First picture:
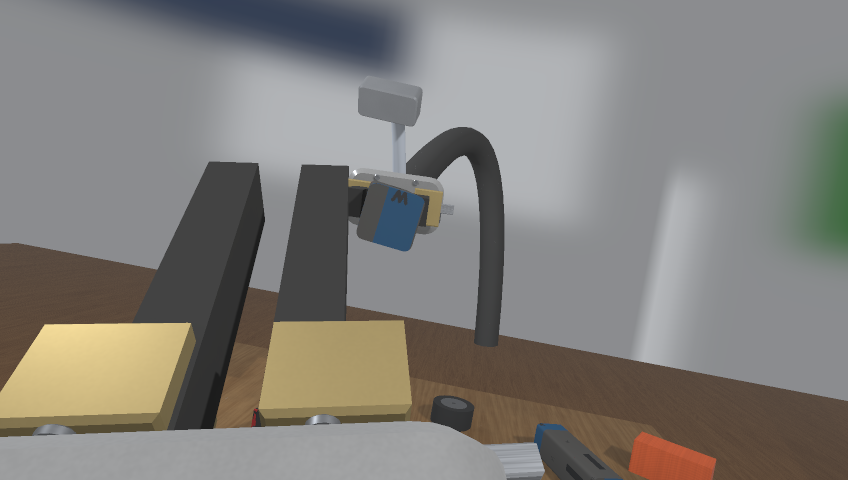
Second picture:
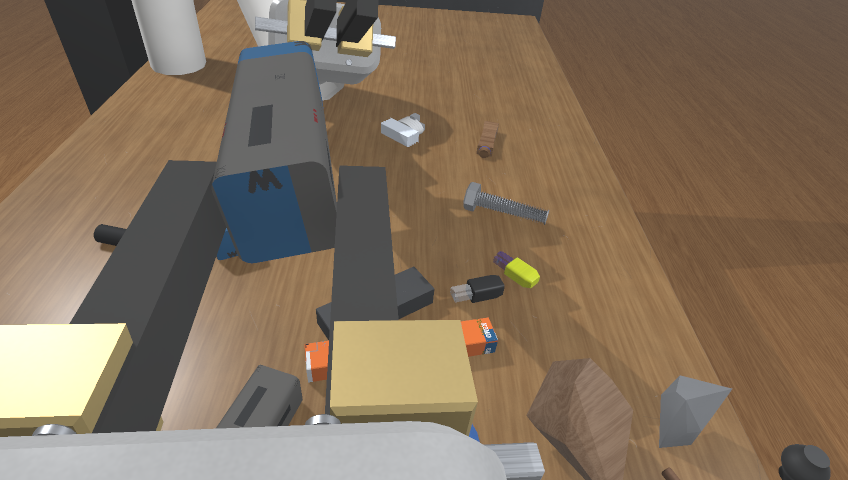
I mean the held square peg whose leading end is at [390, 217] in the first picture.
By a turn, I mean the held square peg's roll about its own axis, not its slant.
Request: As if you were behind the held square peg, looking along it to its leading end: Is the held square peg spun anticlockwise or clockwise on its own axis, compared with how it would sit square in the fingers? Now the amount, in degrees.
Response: 10 degrees anticlockwise

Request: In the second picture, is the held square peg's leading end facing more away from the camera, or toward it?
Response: Away

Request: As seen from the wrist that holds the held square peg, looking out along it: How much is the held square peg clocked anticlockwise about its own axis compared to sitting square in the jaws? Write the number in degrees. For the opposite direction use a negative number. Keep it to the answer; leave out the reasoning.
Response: +10

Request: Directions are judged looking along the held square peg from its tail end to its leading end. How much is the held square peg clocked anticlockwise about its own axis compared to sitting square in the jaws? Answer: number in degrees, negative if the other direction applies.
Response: +10
